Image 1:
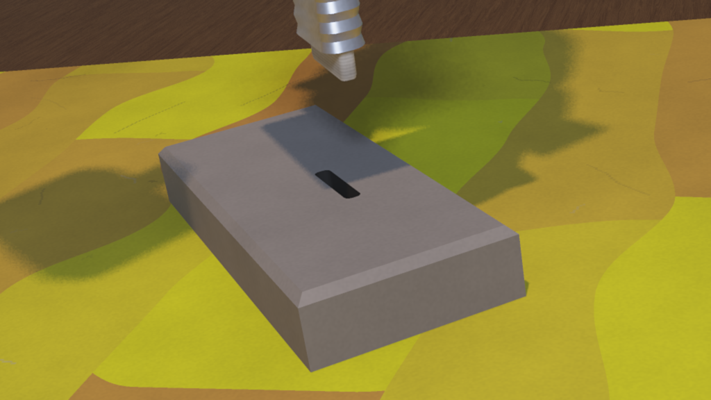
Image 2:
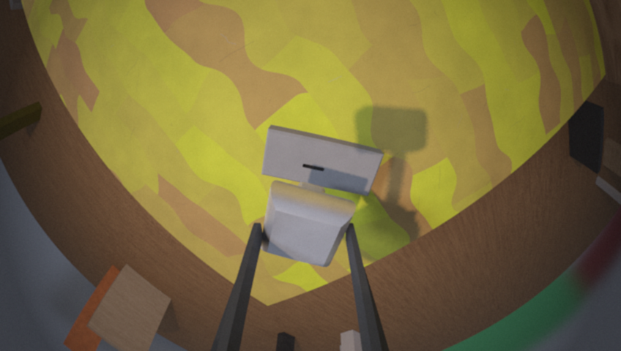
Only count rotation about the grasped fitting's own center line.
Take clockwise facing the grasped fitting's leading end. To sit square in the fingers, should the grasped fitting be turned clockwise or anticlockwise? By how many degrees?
14° clockwise

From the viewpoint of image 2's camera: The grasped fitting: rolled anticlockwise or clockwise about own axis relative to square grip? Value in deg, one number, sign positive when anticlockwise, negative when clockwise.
-14

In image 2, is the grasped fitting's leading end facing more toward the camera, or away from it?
Away

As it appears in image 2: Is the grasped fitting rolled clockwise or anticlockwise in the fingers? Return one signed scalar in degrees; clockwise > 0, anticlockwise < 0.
14

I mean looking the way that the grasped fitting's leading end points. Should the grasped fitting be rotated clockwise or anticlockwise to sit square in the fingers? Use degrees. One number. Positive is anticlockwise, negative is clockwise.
14
